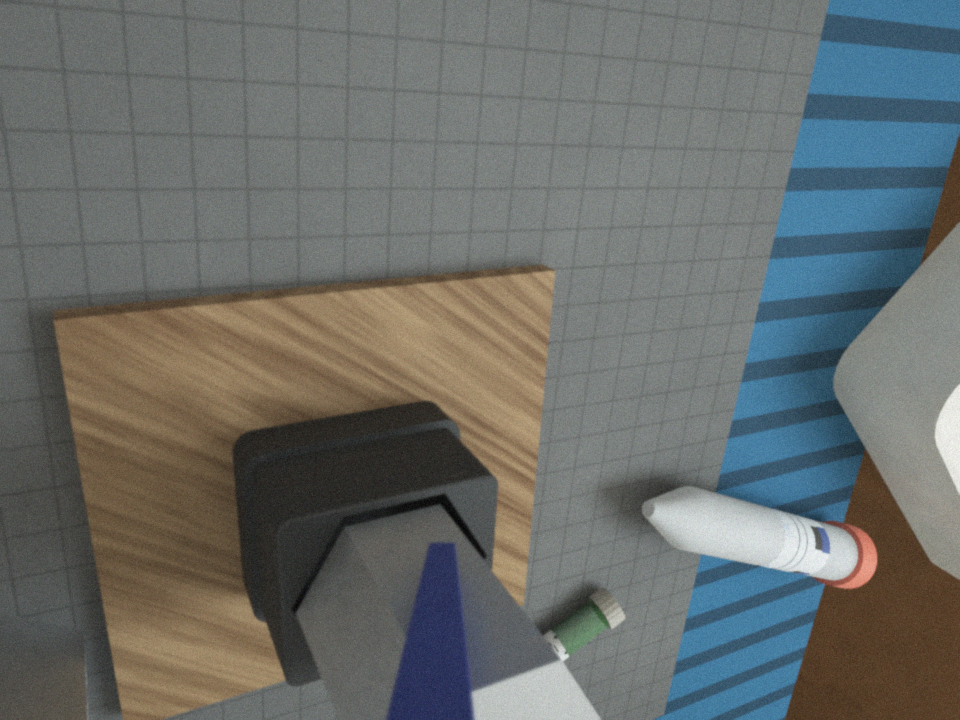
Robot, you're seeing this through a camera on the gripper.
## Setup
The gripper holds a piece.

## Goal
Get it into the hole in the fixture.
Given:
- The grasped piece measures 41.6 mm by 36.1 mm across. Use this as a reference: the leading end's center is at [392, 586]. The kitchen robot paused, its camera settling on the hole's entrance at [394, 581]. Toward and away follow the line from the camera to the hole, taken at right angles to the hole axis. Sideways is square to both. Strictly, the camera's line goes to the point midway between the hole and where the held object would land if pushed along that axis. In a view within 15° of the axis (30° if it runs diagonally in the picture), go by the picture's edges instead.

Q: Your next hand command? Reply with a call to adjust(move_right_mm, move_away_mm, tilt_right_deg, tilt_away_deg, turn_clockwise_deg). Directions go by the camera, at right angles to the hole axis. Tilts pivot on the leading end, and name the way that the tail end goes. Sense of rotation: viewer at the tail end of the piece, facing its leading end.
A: adjust(0.9, 0.4, 0, 0, 0)
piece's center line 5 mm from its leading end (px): [401, 601]
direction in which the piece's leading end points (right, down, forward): [-0.44, -0.37, 0.82]
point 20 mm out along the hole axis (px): [432, 644]
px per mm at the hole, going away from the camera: 3.4
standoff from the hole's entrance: 1 mm
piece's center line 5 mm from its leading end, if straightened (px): [401, 601]
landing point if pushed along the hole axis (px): [390, 582]
